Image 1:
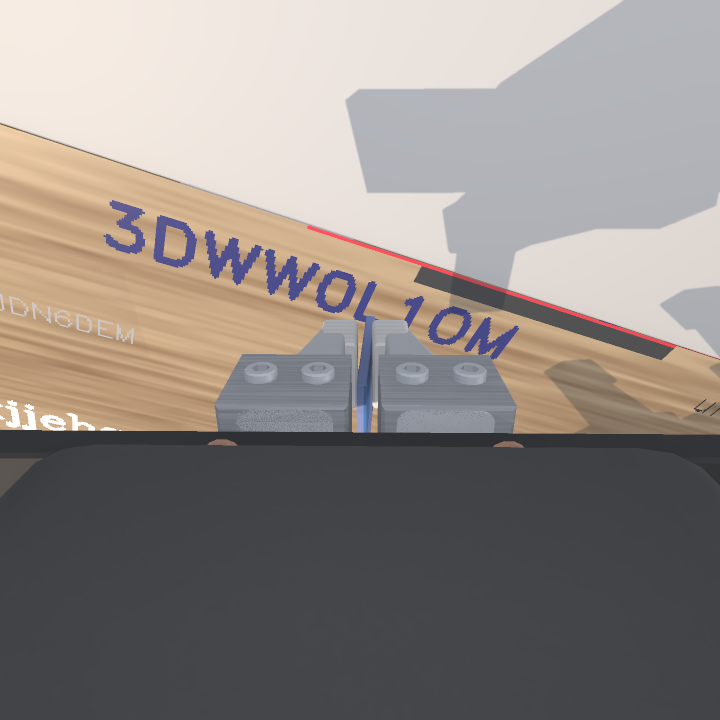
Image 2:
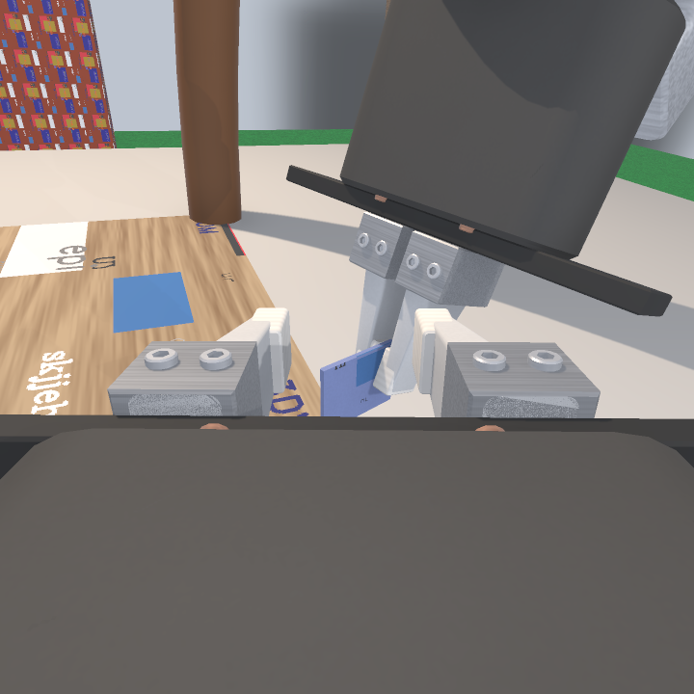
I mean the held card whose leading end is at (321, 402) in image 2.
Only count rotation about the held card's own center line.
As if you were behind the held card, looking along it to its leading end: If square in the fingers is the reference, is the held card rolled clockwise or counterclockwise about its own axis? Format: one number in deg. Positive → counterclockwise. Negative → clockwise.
-5
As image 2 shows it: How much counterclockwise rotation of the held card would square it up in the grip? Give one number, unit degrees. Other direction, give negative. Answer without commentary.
-5
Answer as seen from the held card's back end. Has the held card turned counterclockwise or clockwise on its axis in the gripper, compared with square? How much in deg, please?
clockwise, 5°
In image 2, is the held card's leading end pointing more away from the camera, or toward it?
toward
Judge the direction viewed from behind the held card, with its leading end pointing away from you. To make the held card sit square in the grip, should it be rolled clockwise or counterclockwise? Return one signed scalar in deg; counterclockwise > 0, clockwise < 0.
5
